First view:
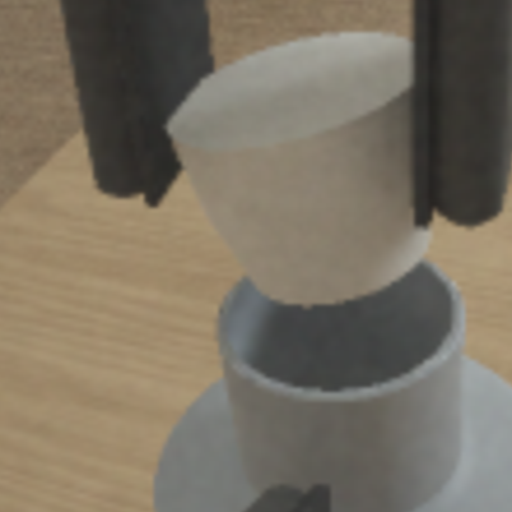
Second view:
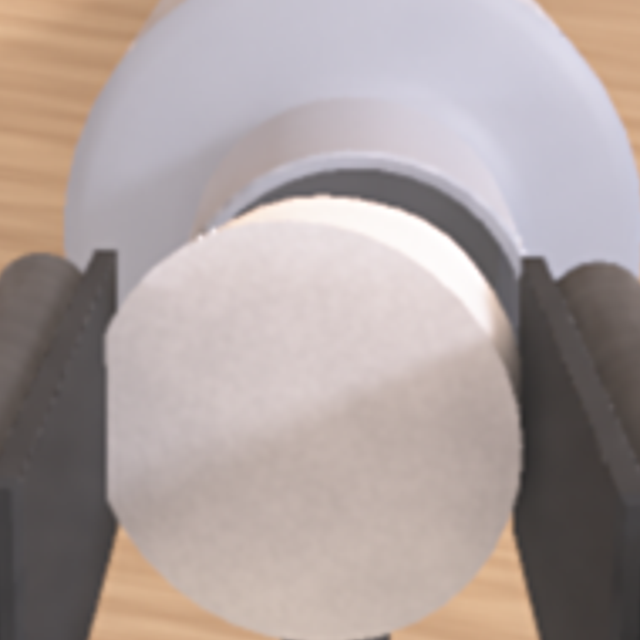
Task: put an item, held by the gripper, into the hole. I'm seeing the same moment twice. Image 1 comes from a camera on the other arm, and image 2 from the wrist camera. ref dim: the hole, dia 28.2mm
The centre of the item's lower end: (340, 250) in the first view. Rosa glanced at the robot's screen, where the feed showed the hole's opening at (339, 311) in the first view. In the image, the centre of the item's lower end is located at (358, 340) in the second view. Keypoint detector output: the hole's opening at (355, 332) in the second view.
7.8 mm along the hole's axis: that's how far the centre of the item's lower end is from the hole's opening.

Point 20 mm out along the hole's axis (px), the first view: (329, 174)
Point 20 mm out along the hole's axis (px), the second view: (360, 423)
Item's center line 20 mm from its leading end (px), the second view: (304, 424)
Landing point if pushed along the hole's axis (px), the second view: (356, 308)
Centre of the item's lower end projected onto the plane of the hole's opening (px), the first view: (343, 301)
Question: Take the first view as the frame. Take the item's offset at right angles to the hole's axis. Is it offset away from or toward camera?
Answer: Away
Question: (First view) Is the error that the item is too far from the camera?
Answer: Yes
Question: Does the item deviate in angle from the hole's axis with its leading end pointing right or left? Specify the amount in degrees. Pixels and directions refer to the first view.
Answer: Right, 10.4°
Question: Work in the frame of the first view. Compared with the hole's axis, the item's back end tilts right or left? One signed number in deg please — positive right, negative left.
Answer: -10.4
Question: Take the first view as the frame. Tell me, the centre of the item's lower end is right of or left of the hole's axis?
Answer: Right
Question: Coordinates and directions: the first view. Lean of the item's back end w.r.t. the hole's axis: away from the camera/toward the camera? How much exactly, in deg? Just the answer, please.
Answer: Away, 5.5°
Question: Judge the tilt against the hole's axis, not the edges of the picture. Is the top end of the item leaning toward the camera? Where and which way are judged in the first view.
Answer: No
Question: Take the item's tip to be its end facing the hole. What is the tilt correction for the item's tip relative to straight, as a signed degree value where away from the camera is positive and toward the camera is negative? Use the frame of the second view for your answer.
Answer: -3.2°
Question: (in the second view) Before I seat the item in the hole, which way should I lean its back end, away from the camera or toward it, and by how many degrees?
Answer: Away from the camera, by 3.2 degrees.
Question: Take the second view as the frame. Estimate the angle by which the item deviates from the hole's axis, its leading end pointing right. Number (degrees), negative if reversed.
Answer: 11.3
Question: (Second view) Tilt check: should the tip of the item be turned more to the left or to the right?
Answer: left
